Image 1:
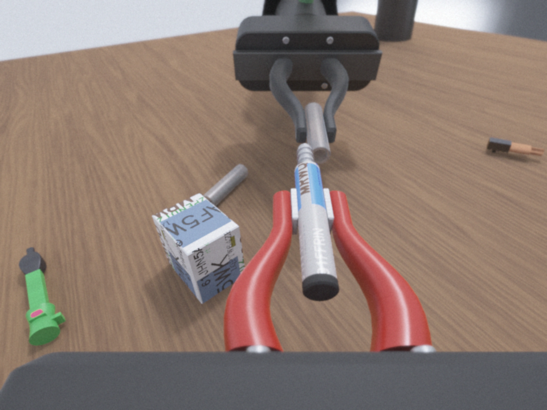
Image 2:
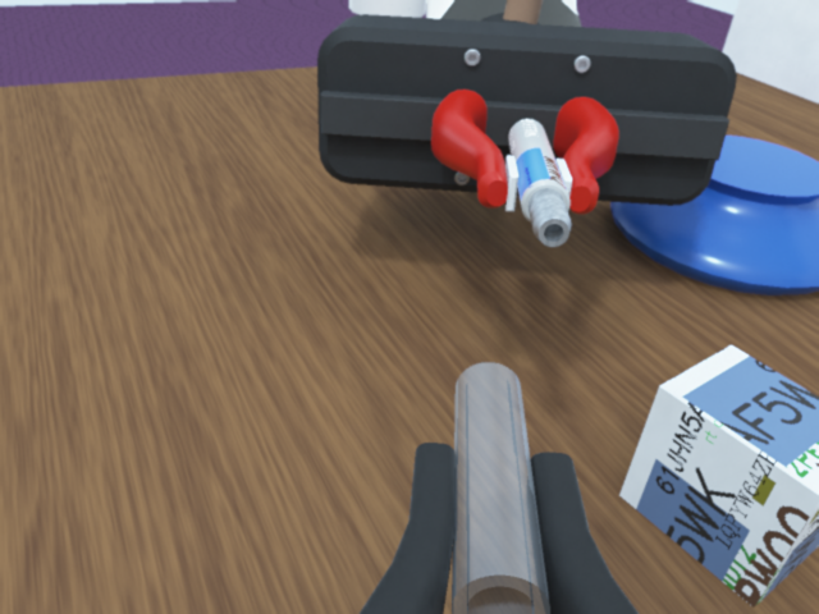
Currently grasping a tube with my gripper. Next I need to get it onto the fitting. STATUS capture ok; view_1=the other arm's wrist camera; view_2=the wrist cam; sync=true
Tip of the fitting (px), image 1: [304, 149]
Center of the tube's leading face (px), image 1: [319, 155]
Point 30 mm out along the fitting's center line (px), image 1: [300, 116]
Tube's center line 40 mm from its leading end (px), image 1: [313, 118]
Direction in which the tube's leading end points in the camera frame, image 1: [0.00, 0.72, -0.69]
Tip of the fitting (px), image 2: [553, 232]
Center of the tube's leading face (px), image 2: [487, 389]
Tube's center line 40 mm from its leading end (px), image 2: [497, 553]
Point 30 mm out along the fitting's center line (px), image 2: [573, 304]
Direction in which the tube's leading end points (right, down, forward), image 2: [0.07, -0.46, 0.89]
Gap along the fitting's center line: 25.2 mm
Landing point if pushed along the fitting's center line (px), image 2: [484, 321]
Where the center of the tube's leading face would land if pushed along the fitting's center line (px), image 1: [324, 184]
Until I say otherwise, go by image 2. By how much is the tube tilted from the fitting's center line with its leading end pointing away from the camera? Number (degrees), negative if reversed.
2
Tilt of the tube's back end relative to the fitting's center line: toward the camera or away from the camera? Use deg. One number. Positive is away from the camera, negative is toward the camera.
-2
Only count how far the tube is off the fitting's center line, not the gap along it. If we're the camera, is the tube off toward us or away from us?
away from us
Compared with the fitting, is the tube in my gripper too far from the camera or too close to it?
It's too far from the camera.
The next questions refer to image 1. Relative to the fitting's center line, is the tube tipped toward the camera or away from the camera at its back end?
Toward
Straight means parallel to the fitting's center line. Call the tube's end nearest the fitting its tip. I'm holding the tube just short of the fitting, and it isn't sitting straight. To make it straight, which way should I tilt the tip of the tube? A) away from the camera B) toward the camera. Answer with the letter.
B
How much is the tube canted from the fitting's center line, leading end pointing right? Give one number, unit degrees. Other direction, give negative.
0
